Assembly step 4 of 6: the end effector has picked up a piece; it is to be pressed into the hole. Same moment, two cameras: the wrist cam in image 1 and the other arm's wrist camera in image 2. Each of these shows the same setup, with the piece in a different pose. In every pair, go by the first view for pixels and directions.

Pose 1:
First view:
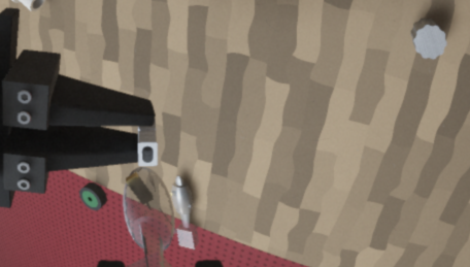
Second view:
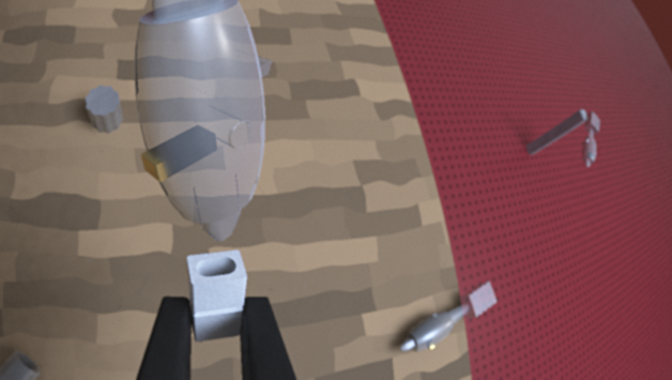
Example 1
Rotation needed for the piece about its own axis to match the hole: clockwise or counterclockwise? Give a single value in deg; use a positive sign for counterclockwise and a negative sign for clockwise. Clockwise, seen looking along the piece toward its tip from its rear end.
-30
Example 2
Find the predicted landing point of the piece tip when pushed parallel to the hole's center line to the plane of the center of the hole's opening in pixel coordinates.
(144, 156)

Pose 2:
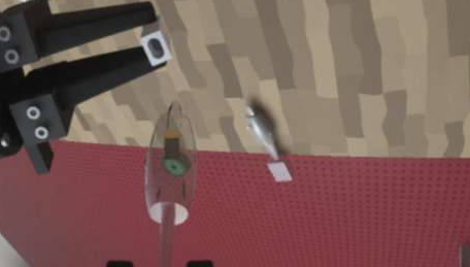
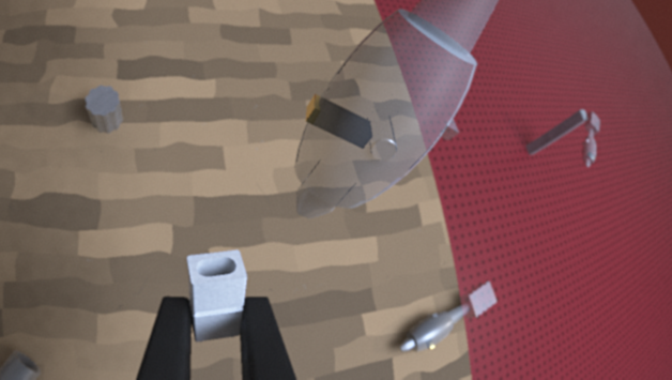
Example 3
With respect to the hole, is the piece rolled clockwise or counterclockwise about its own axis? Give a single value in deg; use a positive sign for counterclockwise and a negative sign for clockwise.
-22
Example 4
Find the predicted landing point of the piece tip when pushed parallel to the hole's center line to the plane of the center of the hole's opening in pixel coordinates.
(174, 88)

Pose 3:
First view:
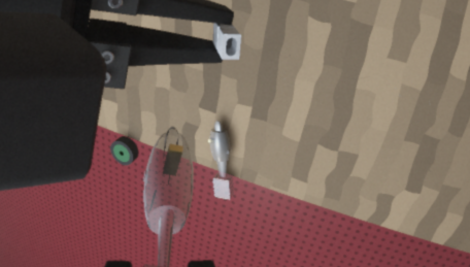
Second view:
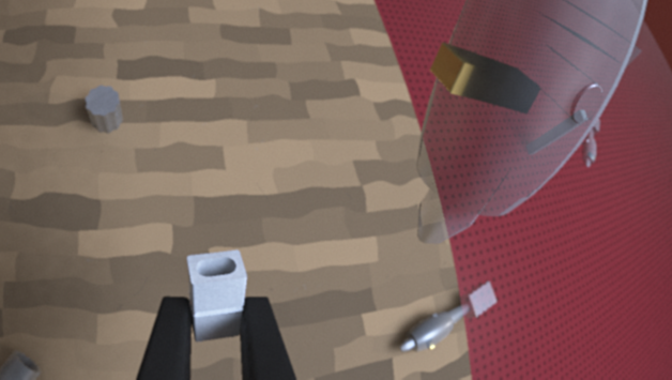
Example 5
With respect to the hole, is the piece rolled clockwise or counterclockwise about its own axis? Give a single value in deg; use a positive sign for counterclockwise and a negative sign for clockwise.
-10
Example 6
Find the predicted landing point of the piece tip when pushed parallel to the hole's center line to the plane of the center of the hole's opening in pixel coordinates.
(167, 93)

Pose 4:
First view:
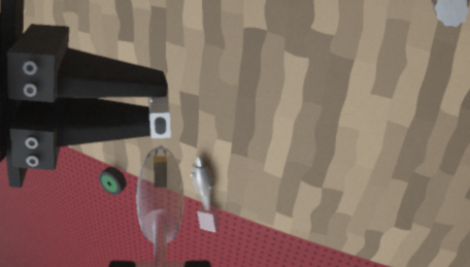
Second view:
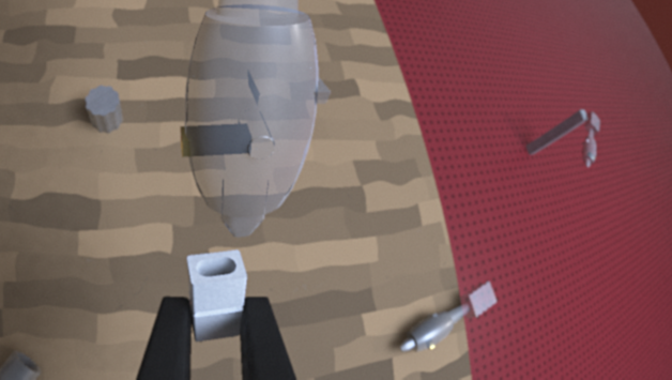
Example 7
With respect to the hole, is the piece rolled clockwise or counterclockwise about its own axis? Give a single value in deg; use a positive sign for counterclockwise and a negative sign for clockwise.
-3
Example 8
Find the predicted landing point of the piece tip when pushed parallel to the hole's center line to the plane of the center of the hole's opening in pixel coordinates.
(160, 135)

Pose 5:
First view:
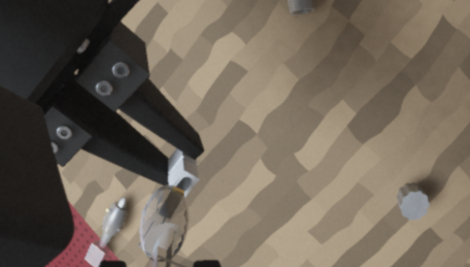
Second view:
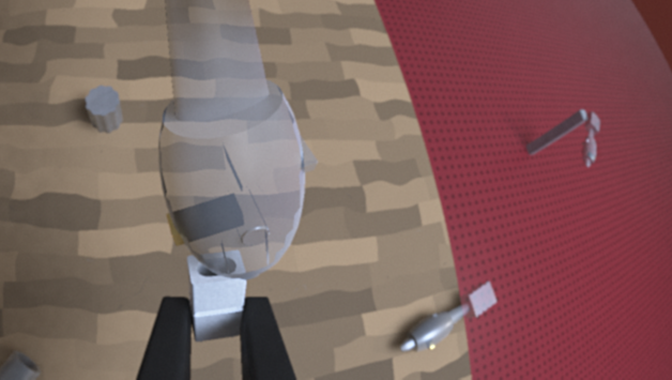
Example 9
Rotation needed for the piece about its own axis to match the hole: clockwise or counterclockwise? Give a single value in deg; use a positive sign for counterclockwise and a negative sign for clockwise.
-6
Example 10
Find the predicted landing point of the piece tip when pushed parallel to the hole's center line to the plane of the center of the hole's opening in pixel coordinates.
(165, 188)
